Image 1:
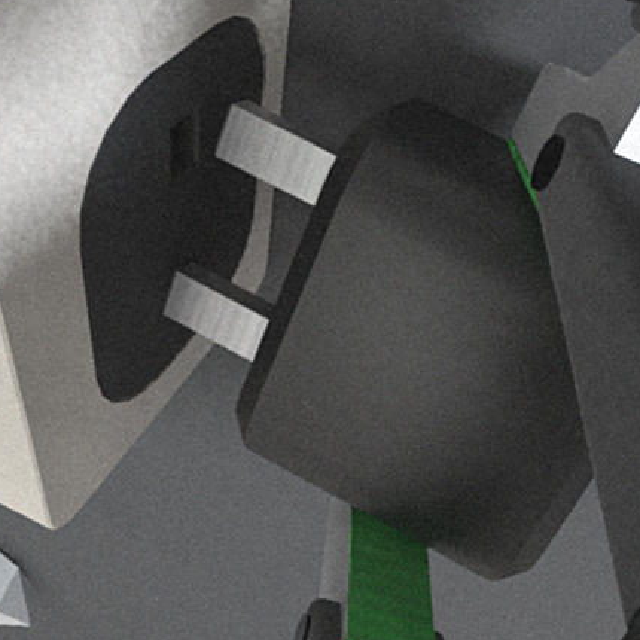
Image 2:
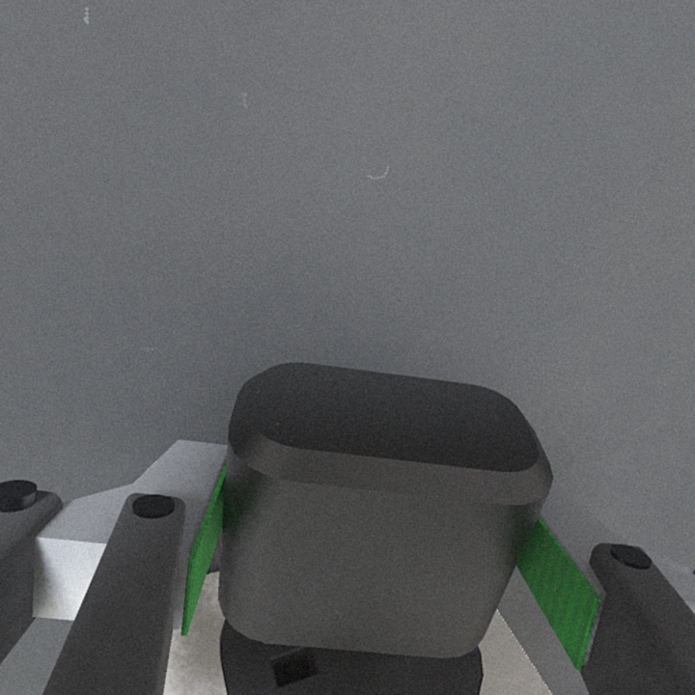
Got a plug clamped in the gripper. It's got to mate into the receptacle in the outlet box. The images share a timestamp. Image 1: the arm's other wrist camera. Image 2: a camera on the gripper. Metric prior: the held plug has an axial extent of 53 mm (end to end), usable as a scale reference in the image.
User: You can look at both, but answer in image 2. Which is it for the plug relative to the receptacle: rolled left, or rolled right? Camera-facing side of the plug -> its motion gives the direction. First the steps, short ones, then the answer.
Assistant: Across its tip, its midline runs from (263, 634) to (413, 647)
Matched to the receptacle, that would run from (265, 662) to (405, 621)
So it's rolled about 21° left
So: left

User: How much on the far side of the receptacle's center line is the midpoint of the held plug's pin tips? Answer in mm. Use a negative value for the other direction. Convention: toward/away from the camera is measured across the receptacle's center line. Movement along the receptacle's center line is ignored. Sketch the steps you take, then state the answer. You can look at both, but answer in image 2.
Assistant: Image 2: tip at (339, 640), receptacle at (350, 645)
Image 1: tip at (199, 209), receptacle at (185, 220)
Let g be the gap along the axis, d the offset away from image 2's camera, and s the offset to the right in image 2
s ≈ -2.1 mm
In image 2 it looks 0.5 mm out along the axis: 0.5 g + 0.87 d + 0.02 s = 0.5
In image 1 it looks 1.0 mm out along the axis: 0.91 g + 0.38 d + 0.14 s = 1.0
Solving: g = 1.5 mm, d = -0.3 mm
So: -0.3

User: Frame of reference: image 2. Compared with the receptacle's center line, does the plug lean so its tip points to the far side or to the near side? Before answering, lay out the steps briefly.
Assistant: If it were straight, the plug would be seen about 30° from end-on
It's seen about 33° from end-on
Its tail end leans 33 - 30 = 3° to the far side, so its tip points to the near side
So: near side

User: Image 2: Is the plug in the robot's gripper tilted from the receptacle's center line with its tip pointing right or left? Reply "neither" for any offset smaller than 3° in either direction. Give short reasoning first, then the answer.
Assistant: Tip at (339, 640)
50 mm back along its center line: (390, 430)
If it were straight, that would be at (357, 437)
The difference has a component of 32.8 px right
At about 7.1 px/mm, that's 32.8 / 7.1 = 4.6 mm
Its tail end leans asin(4.6 / 50) = 5° that way, so its tip points left
So: left
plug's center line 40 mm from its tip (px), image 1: (500, 365)
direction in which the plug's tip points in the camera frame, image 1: [-0.88, -0.46, 0.10]
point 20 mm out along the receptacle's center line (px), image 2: (357, 578)
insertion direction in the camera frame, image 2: [-0.06, 0.85, 0.53]
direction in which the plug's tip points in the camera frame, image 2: [-0.16, 0.86, 0.48]
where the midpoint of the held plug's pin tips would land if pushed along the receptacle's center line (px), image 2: (339, 645)
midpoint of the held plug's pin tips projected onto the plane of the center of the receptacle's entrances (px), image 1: (188, 204)

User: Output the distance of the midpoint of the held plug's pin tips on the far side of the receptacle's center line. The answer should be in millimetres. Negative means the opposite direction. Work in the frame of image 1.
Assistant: -1.0

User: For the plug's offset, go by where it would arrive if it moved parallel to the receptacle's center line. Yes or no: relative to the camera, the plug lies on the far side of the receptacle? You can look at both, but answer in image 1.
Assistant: No

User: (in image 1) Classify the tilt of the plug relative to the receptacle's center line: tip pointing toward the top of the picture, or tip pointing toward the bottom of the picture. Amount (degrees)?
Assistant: up, 4°

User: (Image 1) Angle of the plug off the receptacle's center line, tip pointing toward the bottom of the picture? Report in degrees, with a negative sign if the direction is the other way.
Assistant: -4
